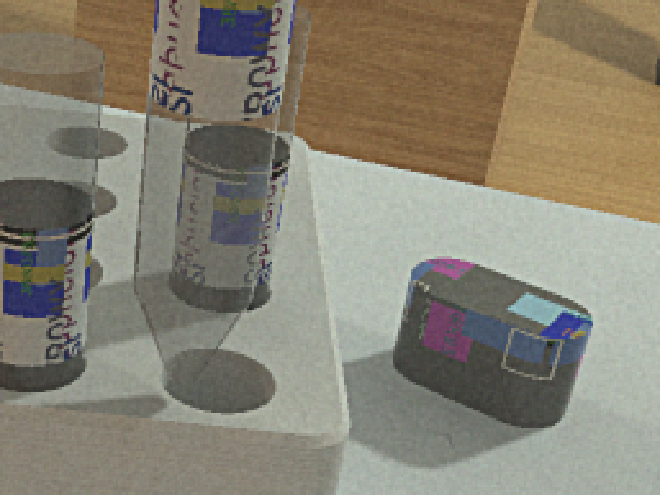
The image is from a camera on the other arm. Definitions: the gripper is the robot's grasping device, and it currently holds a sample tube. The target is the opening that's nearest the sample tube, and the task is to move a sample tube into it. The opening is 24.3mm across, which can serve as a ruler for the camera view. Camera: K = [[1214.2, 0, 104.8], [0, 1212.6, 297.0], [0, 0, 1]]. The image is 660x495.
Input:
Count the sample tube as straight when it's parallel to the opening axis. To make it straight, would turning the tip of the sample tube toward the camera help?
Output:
Yes

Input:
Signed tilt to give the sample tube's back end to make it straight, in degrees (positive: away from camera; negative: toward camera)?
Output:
+1.6°

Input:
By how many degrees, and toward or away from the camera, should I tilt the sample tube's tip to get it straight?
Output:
1.6 degrees, toward the camera.

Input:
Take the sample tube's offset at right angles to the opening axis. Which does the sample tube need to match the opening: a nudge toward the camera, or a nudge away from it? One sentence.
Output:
It needs a nudge away from the camera.

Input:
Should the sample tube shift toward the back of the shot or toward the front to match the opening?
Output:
Toward the back

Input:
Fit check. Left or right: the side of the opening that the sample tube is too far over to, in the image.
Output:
Left

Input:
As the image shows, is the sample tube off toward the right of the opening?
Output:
No

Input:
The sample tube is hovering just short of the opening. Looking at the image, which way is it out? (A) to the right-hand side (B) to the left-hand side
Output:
B
